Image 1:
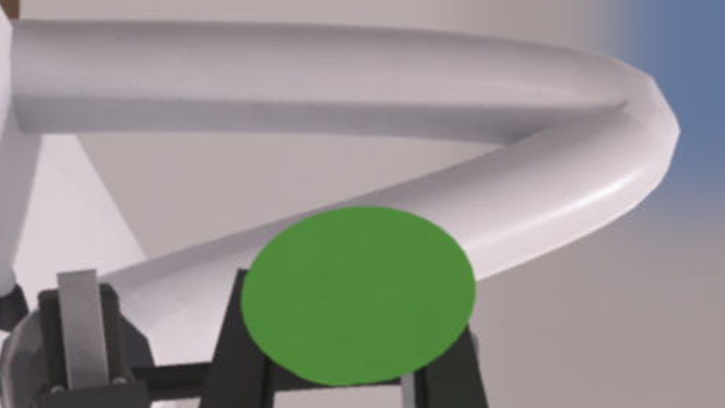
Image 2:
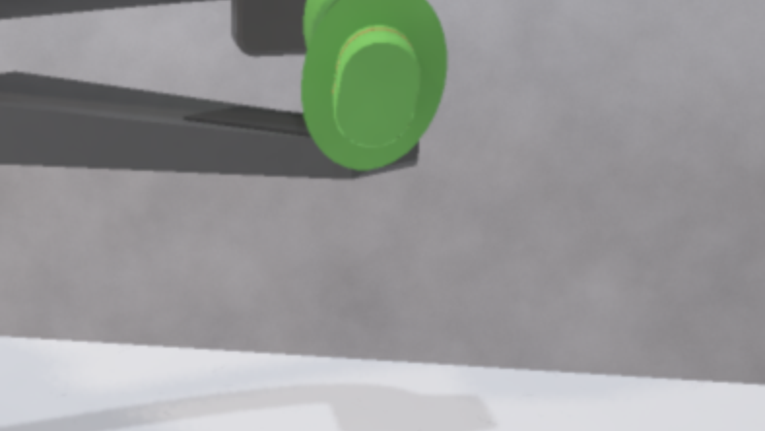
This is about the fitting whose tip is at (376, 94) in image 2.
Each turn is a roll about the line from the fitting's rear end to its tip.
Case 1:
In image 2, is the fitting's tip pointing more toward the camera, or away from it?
Toward
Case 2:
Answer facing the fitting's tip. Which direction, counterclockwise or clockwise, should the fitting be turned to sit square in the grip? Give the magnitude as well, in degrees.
Counterclockwise, 8°
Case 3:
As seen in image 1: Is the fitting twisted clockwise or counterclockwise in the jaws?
Counterclockwise
